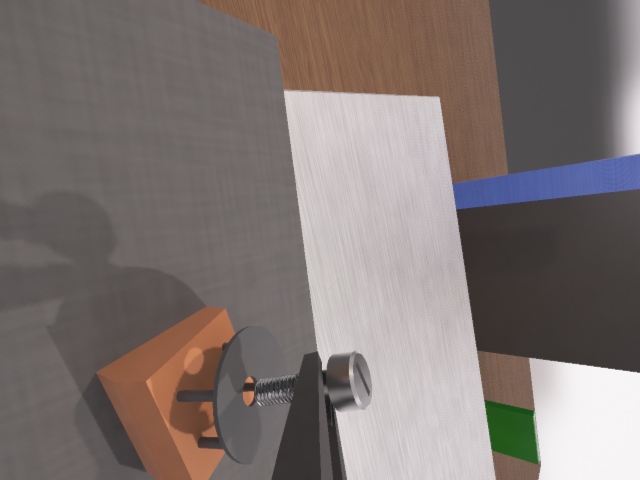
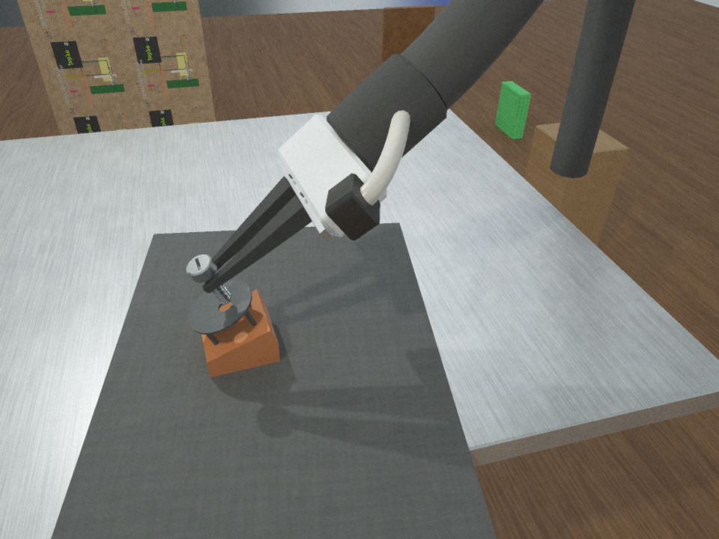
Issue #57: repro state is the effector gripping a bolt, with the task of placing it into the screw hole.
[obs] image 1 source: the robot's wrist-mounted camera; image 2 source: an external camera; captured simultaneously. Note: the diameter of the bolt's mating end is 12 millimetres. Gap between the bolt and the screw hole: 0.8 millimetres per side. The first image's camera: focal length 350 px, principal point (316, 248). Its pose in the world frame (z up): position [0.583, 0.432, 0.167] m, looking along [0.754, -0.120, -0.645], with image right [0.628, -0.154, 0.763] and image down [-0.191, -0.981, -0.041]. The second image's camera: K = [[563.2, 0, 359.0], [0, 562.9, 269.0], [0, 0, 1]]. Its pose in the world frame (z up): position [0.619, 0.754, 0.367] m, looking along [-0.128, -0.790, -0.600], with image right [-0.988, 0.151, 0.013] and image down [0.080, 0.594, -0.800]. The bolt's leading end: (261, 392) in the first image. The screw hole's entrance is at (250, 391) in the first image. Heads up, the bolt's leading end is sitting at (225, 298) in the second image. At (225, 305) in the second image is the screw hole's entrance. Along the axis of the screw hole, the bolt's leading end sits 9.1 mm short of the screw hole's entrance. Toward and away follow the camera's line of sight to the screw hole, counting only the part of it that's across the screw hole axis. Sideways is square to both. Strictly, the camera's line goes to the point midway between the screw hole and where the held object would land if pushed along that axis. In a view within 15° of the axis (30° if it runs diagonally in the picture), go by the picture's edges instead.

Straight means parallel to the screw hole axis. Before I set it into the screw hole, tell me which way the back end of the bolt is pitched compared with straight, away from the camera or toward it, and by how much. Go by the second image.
Toward the camera by 6°
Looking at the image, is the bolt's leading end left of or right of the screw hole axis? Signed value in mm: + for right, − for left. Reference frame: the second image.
+3.7
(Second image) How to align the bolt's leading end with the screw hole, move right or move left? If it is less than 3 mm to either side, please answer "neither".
left
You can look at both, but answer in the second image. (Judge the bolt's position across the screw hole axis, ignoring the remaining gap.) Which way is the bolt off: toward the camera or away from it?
Toward the camera, 3.7 mm.
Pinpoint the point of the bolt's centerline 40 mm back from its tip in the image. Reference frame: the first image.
(340, 382)
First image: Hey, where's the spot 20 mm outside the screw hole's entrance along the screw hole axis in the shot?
(287, 390)
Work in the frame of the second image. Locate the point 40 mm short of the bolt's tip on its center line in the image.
(203, 271)
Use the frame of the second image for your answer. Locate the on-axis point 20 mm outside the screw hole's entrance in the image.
(214, 291)
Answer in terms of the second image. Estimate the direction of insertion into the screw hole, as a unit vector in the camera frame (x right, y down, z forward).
[0.31, 0.69, 0.66]
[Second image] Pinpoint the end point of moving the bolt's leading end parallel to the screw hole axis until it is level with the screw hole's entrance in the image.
(230, 305)
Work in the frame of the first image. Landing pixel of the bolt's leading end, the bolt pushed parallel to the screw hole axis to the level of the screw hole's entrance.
(244, 392)
